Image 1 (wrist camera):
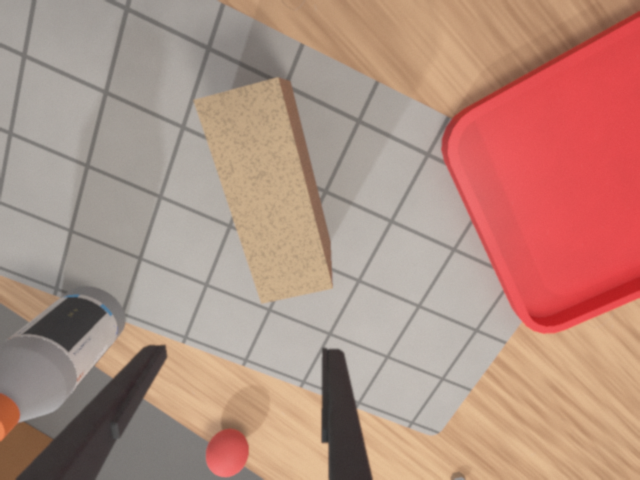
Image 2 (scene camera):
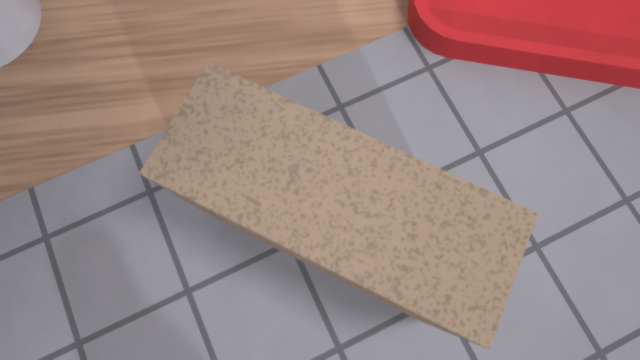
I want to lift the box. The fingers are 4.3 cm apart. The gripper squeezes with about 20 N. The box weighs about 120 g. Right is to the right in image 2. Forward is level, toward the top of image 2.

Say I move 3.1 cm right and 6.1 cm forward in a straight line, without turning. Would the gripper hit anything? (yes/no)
no
